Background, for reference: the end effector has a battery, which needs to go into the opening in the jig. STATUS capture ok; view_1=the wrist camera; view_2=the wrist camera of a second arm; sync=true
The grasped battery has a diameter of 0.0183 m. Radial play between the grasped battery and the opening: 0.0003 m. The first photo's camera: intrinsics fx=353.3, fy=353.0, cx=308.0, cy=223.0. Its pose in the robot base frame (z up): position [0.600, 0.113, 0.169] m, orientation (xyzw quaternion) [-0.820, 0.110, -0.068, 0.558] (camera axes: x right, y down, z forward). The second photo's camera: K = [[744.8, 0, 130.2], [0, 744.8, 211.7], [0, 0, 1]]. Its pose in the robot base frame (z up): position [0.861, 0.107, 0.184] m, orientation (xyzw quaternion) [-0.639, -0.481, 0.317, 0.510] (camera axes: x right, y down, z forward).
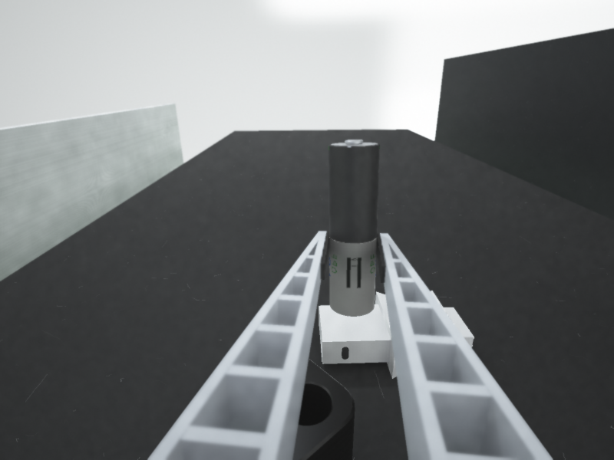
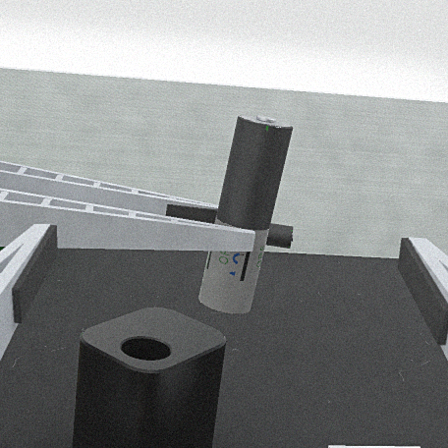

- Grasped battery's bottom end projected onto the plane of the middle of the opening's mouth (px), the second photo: (215, 374)
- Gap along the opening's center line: 27 mm
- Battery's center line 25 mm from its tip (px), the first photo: (352, 248)
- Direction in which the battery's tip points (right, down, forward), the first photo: [0.02, 0.96, 0.28]
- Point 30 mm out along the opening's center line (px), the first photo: (306, 338)
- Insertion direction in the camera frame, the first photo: [0.01, 0.93, 0.37]
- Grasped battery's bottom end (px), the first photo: (351, 305)

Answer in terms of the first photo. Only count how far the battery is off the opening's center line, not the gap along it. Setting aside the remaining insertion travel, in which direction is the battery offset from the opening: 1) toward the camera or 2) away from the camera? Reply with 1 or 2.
2

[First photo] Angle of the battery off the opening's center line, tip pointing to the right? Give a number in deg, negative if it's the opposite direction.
1

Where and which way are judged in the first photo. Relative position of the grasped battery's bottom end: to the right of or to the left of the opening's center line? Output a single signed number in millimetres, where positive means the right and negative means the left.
17

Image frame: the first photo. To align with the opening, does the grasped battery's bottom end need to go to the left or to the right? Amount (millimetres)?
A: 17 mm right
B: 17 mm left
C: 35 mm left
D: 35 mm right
B
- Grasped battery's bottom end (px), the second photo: (224, 304)

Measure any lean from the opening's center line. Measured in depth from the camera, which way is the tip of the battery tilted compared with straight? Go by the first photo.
Toward the camera

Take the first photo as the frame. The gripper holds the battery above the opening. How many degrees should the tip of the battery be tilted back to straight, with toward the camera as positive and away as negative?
-5°
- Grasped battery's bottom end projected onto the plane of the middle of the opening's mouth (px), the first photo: (349, 357)
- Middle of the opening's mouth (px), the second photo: (146, 347)
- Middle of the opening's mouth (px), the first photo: (307, 402)
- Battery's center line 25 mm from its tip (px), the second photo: (239, 236)
